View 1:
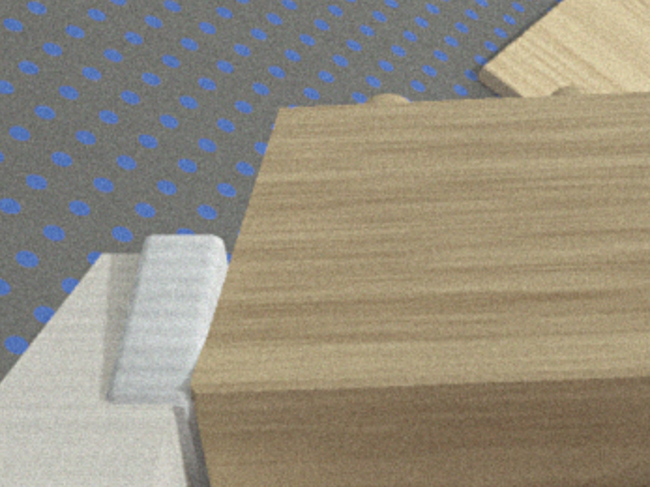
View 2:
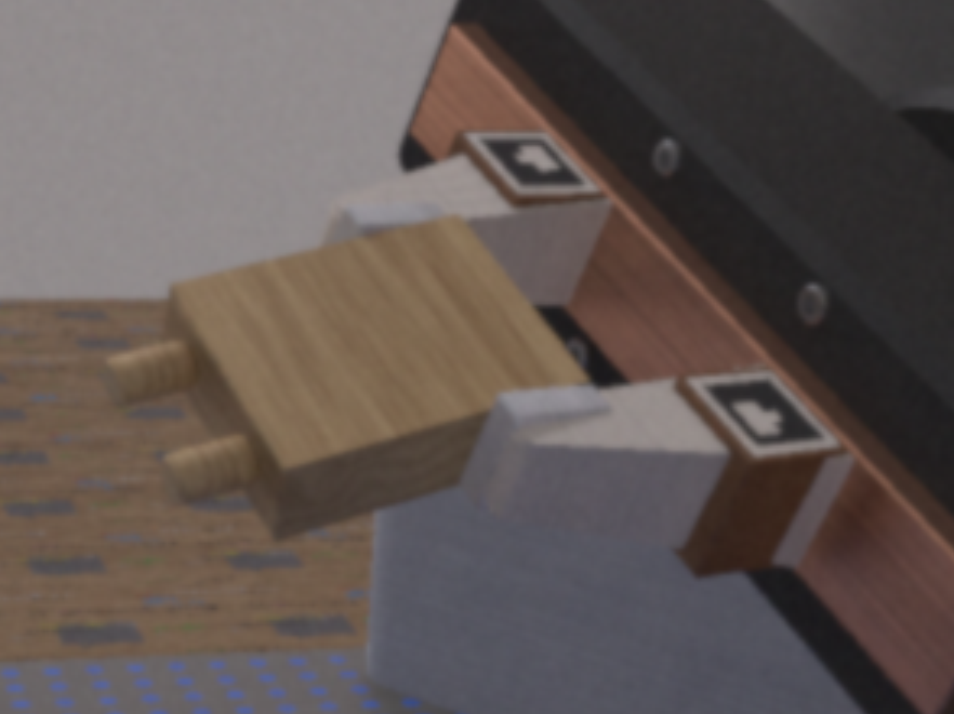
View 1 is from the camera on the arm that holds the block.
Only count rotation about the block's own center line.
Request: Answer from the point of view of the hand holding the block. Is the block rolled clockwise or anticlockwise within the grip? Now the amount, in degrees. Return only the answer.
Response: anticlockwise, 3°
